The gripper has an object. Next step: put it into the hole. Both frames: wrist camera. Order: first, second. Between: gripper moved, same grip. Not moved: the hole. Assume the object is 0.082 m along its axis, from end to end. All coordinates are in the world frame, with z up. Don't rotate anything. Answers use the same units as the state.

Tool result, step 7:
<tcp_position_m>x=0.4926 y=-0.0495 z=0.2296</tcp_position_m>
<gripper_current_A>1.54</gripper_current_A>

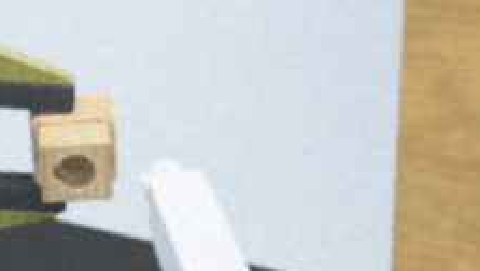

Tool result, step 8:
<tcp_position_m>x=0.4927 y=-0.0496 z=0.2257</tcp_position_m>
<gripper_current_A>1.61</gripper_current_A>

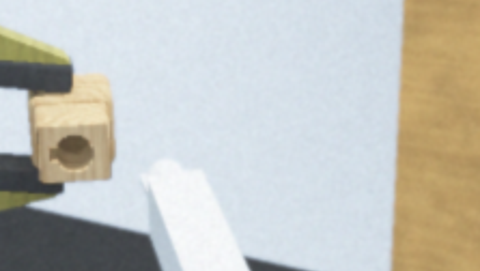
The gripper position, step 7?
x=0.4926 y=-0.0495 z=0.2296
